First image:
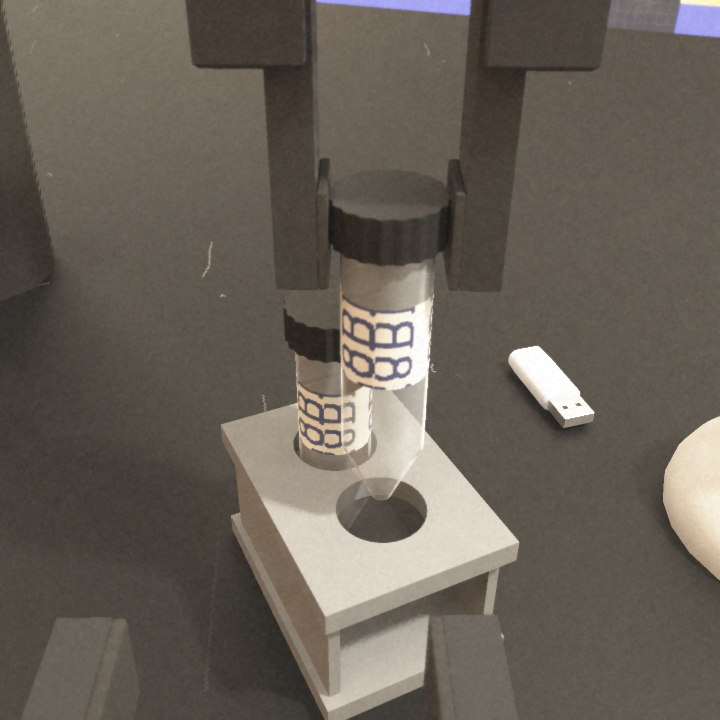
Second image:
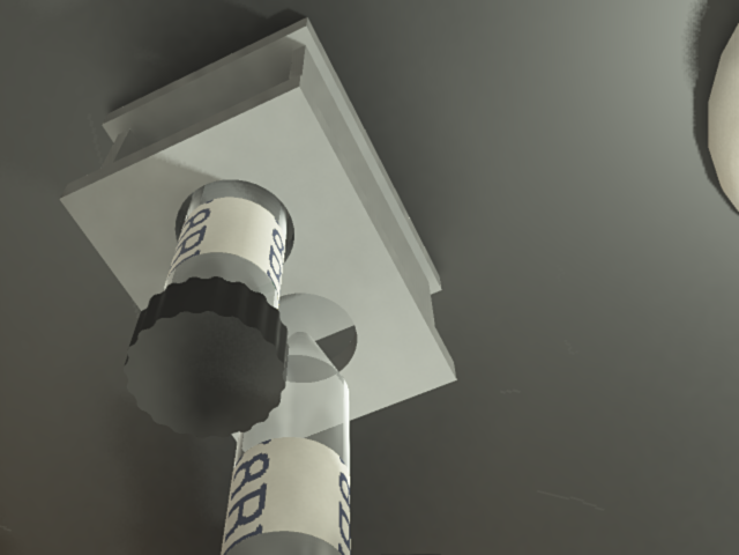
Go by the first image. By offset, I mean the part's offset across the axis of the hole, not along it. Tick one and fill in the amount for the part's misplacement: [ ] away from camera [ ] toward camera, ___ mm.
Away from camera, 1.9 mm
